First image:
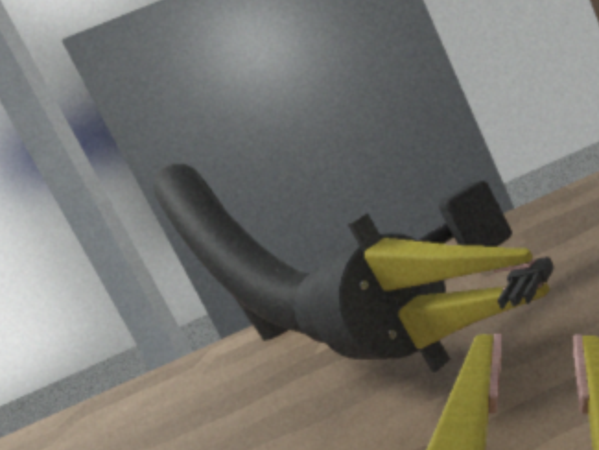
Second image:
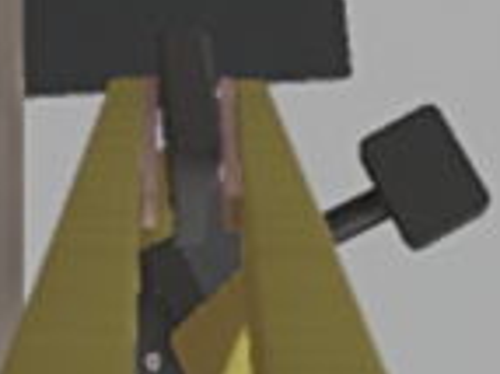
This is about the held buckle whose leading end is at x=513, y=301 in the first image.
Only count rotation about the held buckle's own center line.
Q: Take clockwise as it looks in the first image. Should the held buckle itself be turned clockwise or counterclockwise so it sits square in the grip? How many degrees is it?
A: counterclockwise, 7°

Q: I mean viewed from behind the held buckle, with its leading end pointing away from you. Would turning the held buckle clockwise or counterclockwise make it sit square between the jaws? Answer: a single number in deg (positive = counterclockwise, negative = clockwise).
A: -7

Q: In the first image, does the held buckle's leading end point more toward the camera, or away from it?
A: toward

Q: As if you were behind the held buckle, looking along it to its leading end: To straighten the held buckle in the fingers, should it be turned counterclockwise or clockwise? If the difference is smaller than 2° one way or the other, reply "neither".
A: clockwise
